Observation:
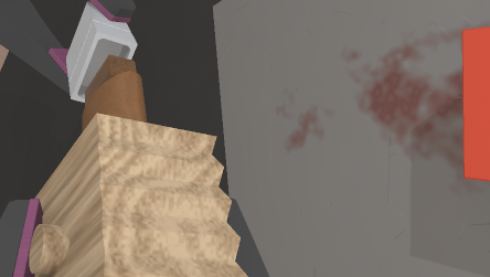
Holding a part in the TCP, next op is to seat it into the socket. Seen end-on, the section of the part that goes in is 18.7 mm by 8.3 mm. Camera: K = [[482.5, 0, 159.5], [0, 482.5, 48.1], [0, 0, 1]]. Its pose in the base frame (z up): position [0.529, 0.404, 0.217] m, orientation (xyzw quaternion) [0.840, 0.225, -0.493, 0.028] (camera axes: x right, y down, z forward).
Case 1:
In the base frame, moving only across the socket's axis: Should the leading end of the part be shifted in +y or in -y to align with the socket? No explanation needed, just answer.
-y
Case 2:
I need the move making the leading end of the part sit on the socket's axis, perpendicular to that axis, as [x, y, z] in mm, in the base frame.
[0.1, -2.8, -0.5]
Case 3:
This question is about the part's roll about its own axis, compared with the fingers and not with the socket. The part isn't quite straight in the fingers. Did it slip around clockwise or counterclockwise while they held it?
It slipped around clockwise, 28 degrees.
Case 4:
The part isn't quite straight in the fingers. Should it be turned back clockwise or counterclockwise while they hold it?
It should be turned back counterclockwise, 28 degrees.
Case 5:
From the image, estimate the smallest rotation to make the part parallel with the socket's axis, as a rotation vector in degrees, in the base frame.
[-6, -5, 26]
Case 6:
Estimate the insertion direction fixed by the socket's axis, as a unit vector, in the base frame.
[-0.98, 0.00, -0.21]
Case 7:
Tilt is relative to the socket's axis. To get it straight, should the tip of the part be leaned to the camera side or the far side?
Lean it 25° to the far side.
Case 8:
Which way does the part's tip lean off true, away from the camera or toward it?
Toward
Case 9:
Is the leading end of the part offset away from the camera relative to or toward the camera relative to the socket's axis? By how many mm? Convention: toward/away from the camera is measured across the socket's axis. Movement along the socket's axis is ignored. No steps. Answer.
3 mm toward
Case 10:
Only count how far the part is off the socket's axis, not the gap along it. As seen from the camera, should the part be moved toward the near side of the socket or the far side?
far
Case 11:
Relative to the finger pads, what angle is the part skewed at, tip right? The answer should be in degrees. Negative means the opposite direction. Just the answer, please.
-6
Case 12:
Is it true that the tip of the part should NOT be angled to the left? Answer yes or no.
no
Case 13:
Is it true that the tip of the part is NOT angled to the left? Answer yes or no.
yes
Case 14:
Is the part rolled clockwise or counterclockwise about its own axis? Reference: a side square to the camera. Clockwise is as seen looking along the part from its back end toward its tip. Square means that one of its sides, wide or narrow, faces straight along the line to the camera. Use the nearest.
clockwise
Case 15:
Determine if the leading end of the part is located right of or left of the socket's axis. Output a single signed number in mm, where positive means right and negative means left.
+1
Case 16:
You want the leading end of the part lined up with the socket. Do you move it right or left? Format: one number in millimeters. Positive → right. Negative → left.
-1
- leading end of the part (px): (109, 75)
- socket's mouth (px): (103, 71)
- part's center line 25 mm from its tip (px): (114, 149)
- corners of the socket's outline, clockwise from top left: (99, 37), (131, 47), (108, 104), (76, 96)
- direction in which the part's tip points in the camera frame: [-0.12, -0.74, 0.66]
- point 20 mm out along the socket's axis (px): (112, 100)
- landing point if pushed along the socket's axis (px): (105, 63)
